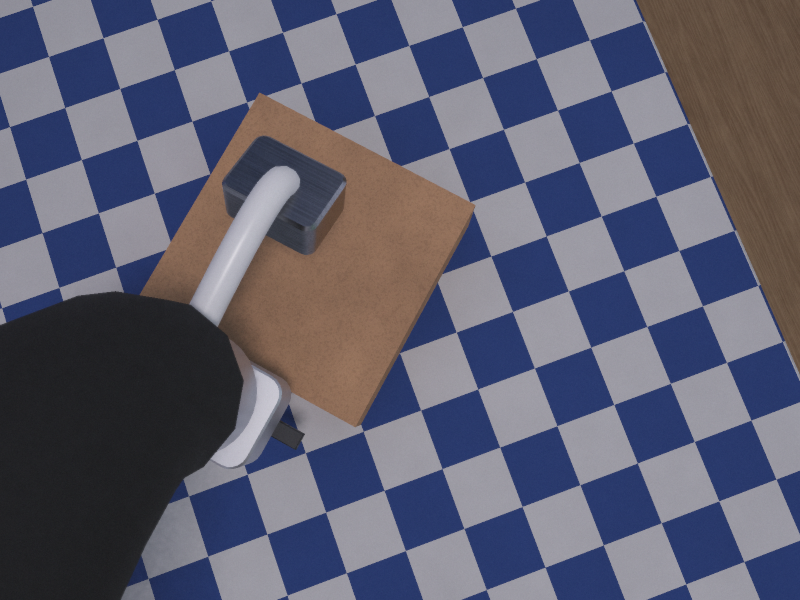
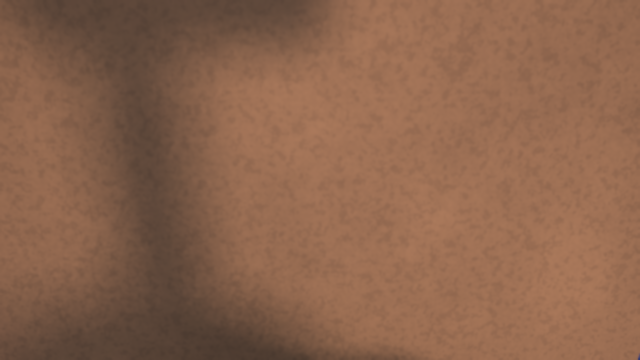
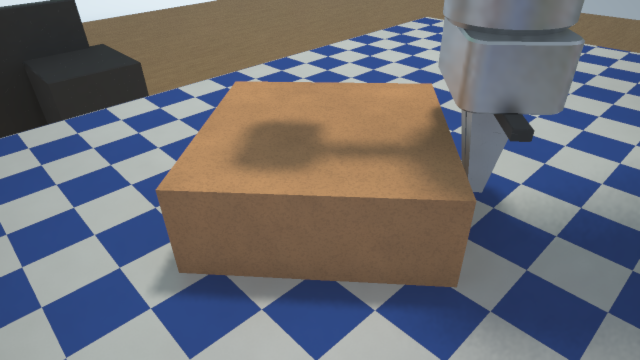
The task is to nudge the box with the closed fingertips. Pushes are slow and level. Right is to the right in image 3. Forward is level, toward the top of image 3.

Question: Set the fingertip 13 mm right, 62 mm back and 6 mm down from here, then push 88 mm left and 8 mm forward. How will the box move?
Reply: It slides, and turns clockwise by about 25° (seen from above).
